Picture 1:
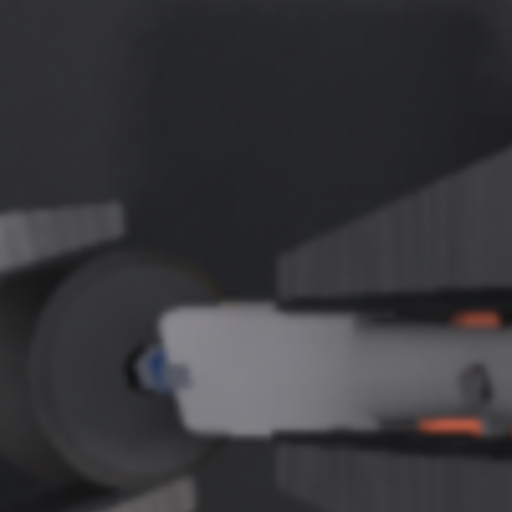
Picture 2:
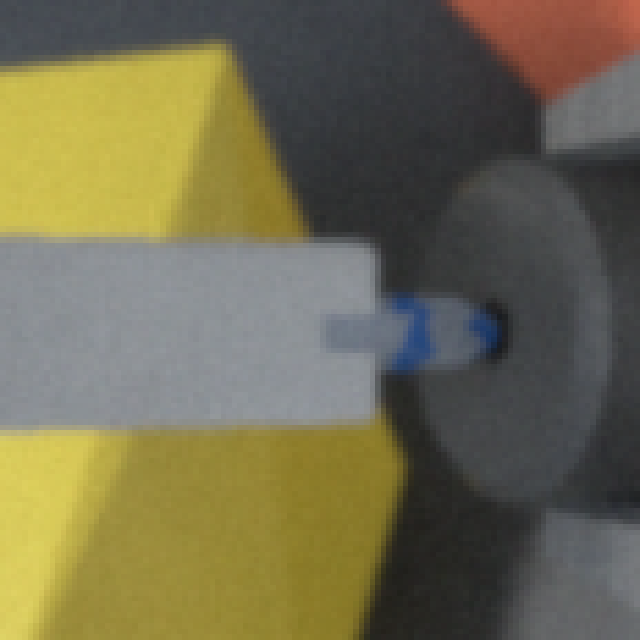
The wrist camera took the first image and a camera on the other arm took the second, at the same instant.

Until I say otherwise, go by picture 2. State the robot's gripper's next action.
It's lined up and straight, so slide it straight in.
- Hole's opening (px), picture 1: (146, 369)
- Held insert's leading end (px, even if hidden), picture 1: (145, 369)
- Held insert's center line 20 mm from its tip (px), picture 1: (267, 370)
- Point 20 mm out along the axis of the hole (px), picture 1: (267, 371)
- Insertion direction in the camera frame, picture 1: [-0.50, 0.02, 0.86]
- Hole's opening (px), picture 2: (492, 331)
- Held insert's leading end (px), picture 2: (491, 333)
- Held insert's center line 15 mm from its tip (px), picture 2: (234, 333)
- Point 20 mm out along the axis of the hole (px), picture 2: (140, 331)
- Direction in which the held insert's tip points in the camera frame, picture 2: [0.80, 0.00, 0.59]
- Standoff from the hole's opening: 0.2 mm
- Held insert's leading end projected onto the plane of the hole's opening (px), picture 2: (493, 333)
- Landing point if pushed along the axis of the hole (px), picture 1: (145, 369)
